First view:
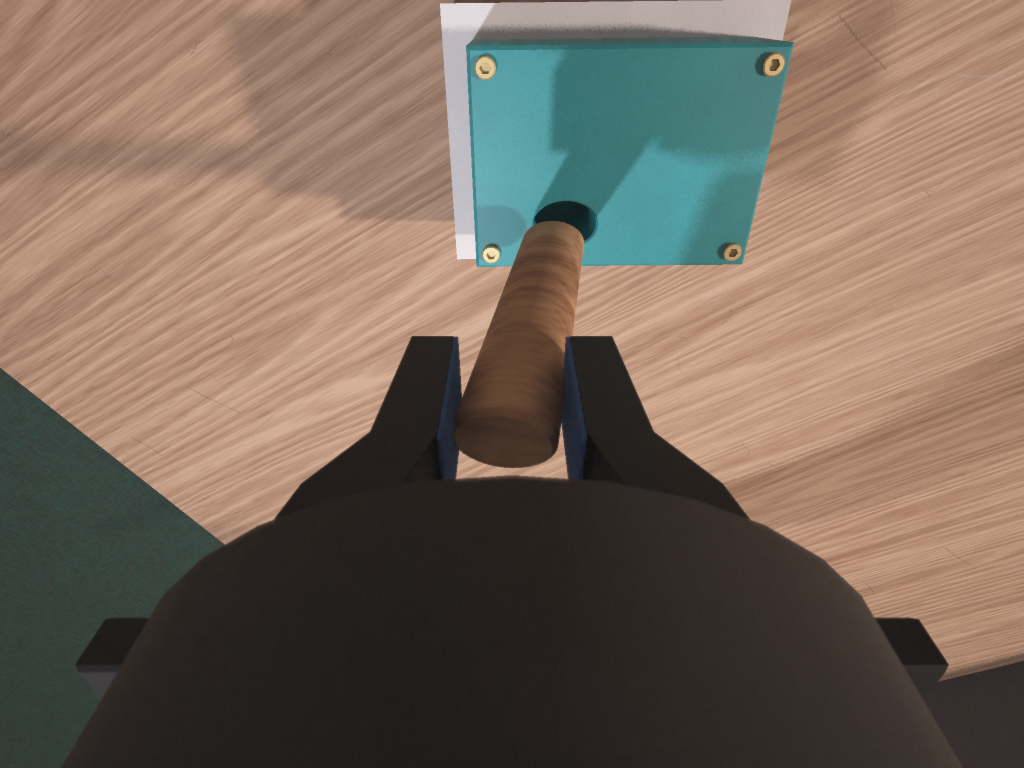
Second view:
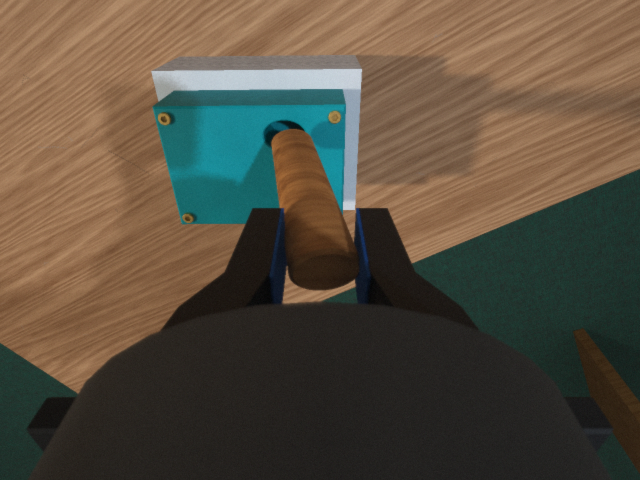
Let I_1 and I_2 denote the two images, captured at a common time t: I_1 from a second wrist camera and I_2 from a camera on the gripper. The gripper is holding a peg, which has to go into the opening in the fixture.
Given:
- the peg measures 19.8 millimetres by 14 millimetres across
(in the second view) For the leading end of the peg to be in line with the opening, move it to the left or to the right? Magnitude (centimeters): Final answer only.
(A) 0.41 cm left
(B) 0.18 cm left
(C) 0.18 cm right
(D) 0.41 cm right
A

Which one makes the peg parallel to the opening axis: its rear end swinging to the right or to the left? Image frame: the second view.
left

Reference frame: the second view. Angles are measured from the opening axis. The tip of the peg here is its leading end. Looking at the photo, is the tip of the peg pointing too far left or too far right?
It's pointing too far left.

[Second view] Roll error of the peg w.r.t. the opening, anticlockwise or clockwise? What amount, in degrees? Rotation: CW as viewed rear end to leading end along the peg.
clockwise, 1°

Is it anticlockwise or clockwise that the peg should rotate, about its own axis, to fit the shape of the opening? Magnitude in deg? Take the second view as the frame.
anticlockwise, 1°

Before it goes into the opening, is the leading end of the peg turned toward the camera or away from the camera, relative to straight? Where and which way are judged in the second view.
away

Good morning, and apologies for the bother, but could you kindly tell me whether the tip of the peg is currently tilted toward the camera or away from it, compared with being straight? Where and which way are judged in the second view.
Away

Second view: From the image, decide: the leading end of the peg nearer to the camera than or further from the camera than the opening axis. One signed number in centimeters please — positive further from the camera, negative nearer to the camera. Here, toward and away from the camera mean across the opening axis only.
-0.22

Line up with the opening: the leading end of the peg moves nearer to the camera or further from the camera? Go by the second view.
further

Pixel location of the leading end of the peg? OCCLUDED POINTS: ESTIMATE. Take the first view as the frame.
(553, 241)

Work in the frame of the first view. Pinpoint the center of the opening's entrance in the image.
(564, 225)

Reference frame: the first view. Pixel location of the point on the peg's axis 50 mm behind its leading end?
(535, 311)

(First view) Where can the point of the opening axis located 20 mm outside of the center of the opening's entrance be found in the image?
(569, 245)

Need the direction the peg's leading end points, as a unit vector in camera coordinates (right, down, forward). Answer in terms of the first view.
[0.15, -0.56, 0.81]

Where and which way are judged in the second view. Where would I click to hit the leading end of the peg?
(292, 142)

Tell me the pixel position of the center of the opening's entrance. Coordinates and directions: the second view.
(284, 136)

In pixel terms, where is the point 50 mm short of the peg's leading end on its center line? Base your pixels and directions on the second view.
(303, 187)

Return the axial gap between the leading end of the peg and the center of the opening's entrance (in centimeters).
1.25 cm

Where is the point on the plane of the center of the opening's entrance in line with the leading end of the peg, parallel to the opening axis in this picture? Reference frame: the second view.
(293, 134)

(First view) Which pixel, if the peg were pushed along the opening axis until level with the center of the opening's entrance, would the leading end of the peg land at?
(551, 228)
